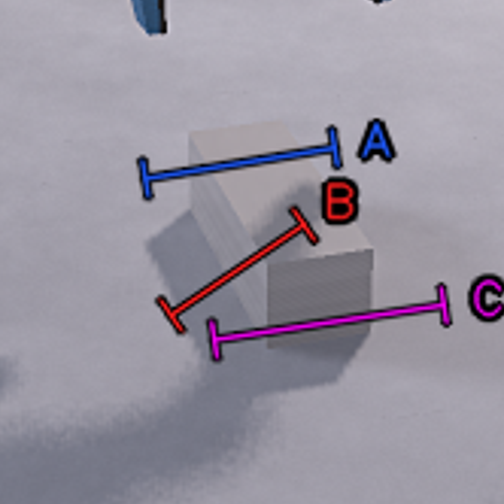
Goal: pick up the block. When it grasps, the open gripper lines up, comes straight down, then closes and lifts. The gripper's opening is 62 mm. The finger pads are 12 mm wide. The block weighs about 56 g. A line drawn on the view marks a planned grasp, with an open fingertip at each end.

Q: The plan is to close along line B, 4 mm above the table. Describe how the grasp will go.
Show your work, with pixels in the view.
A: Open fingertips: (171, 315) and (304, 224)
Way in: a finger hits the block at (290, 154).
Answer: A finger hits the block on the way in.
